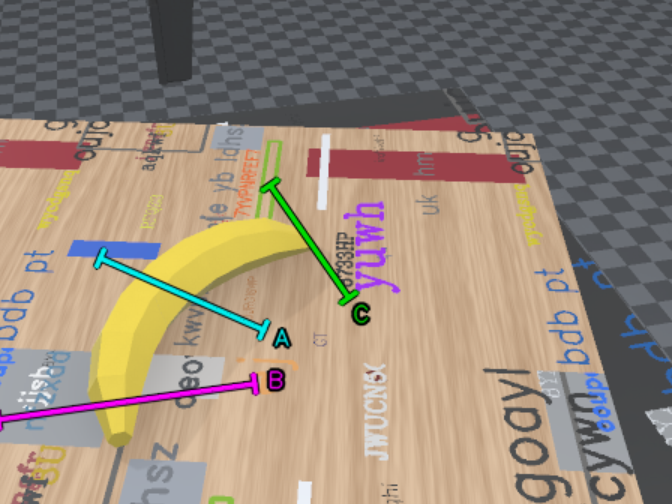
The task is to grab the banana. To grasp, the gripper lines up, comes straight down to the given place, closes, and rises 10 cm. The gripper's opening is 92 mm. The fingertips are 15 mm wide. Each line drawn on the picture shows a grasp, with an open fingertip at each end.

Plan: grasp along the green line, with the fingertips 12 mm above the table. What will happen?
It slips out of the fingers as they lift.
